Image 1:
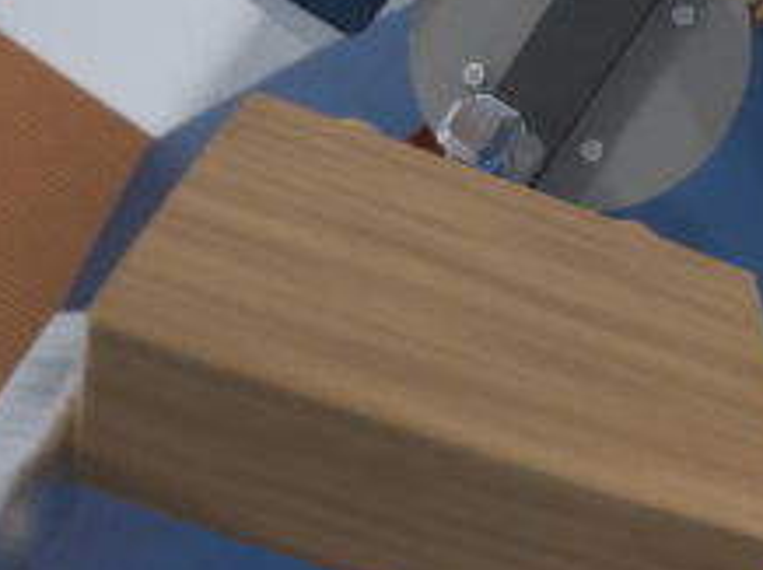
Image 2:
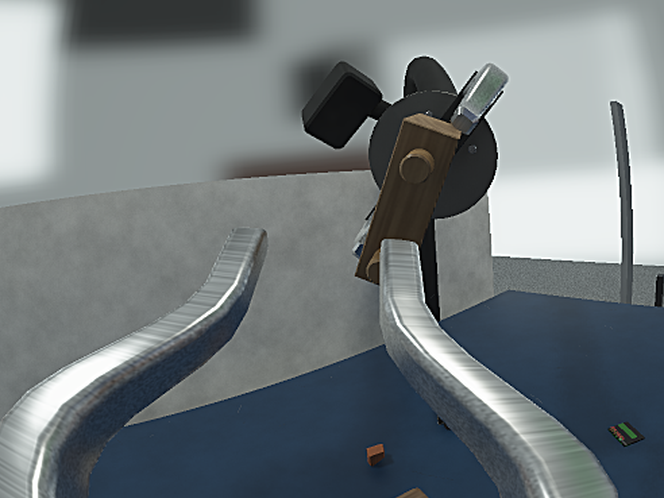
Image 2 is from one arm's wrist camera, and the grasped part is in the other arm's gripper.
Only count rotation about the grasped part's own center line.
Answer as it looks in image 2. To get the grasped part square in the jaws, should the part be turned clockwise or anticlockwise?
clockwise
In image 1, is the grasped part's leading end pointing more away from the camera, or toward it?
away
